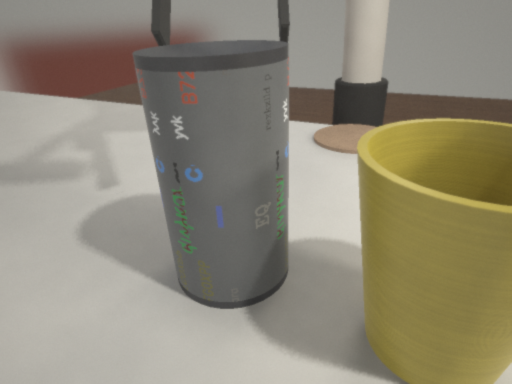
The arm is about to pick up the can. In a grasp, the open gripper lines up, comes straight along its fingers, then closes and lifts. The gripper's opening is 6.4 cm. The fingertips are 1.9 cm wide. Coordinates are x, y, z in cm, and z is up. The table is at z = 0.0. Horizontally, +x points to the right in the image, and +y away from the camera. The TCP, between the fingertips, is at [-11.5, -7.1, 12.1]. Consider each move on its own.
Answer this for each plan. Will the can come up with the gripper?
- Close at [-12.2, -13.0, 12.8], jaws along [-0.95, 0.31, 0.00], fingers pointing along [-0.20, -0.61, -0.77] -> No.
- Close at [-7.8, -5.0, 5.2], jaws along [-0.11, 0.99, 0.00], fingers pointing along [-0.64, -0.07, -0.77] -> No.
